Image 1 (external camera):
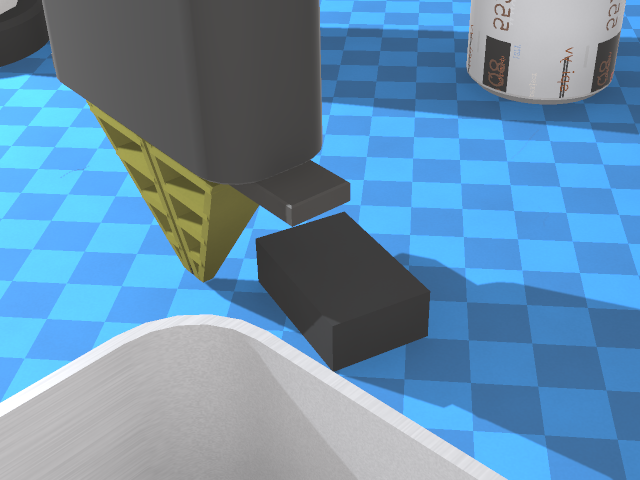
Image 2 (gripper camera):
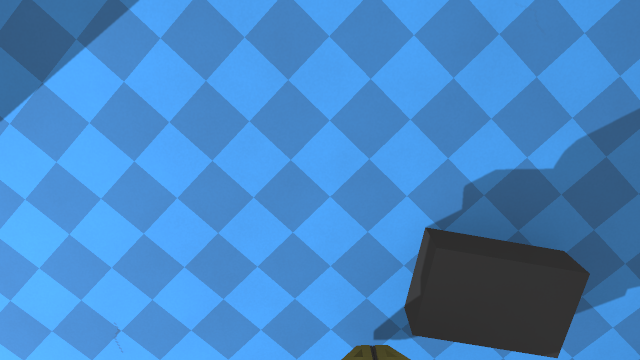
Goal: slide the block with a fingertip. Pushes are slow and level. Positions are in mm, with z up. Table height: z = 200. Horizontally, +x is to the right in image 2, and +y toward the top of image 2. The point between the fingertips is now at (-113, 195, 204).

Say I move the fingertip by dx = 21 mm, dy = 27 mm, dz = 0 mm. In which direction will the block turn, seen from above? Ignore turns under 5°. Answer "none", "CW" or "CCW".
CW
